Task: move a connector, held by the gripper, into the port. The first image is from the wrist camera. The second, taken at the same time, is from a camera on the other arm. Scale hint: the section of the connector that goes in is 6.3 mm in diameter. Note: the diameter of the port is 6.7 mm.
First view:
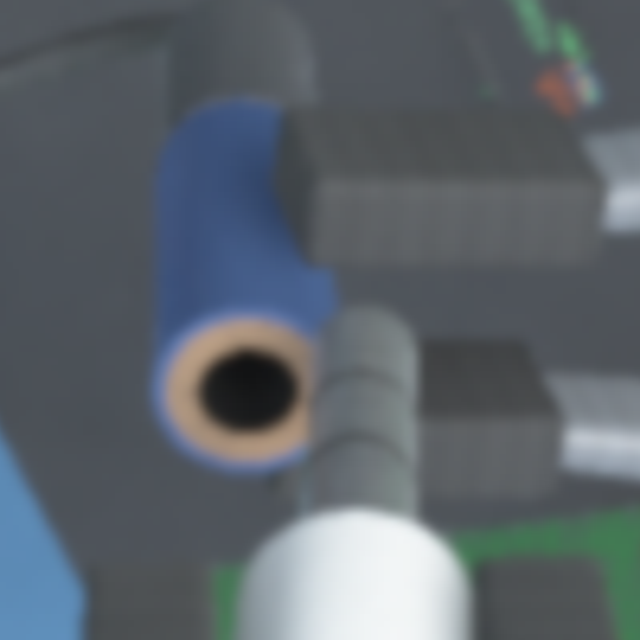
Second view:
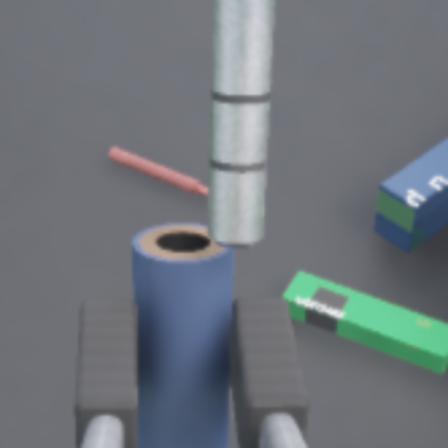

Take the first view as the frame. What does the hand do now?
Swing the connector's tail end 4° to the right and 2° away from the viewer, pivoting on its leading end. Move the connector 7.4 mm to the left and 4.4 mm away from the viewer. Then slide it straight in.
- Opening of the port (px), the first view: (248, 391)
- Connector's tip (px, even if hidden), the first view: (363, 344)
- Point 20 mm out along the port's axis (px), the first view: (255, 569)
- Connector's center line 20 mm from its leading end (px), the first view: (358, 513)
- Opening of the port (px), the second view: (182, 242)
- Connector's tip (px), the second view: (234, 242)
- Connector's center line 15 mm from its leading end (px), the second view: (240, 112)
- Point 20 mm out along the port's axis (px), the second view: (183, 78)
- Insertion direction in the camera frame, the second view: [0.01, 0.92, 0.38]
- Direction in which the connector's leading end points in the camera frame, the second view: [-0.01, 0.95, 0.31]
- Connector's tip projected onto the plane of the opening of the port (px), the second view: (233, 263)
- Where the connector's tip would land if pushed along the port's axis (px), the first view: (361, 323)
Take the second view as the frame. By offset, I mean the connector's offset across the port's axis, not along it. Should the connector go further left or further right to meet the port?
left
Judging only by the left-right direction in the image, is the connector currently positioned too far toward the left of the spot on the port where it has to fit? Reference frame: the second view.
No
